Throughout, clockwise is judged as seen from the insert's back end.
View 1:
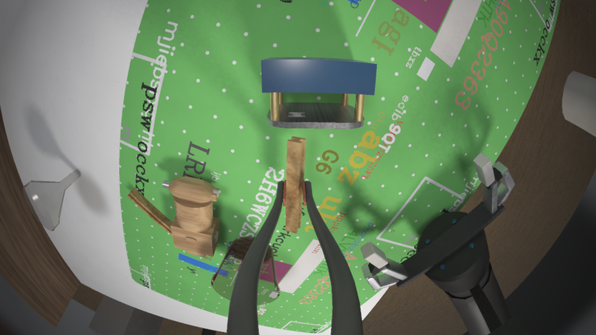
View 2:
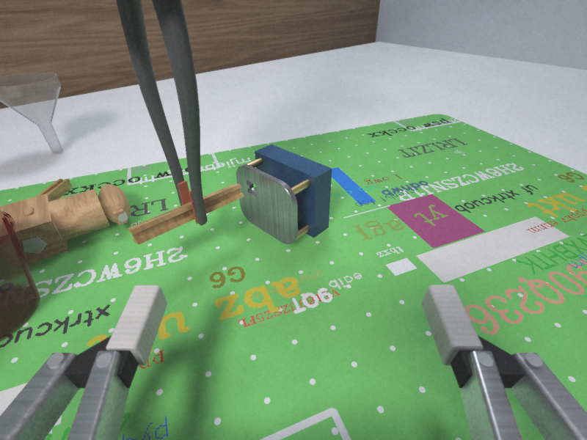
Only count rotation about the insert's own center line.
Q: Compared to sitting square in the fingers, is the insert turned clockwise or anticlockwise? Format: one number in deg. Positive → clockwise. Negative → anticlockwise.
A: -22
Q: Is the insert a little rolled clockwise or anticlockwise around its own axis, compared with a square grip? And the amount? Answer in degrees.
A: Anticlockwise, 22 degrees
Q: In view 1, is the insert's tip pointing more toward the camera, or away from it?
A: Toward
